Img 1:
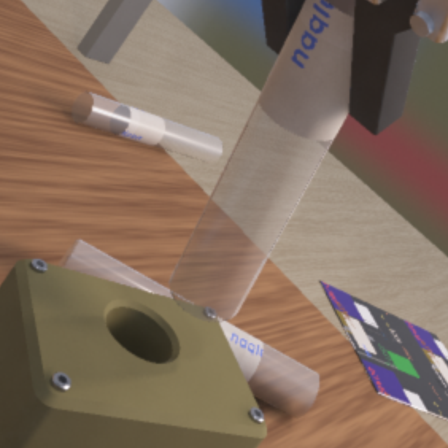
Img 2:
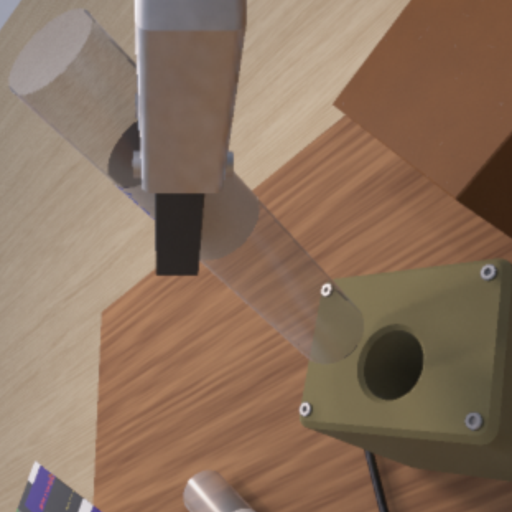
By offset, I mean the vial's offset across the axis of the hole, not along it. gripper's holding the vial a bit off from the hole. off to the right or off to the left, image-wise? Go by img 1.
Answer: to the right

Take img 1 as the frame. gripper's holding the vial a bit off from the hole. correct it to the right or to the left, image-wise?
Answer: to the left

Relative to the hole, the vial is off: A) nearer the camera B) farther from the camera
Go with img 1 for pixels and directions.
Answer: B

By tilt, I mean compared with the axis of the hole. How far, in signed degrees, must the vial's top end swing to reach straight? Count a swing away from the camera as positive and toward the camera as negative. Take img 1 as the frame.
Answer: +14.8°

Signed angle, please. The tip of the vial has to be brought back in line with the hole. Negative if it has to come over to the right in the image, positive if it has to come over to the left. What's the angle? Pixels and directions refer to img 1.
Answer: 7.5°
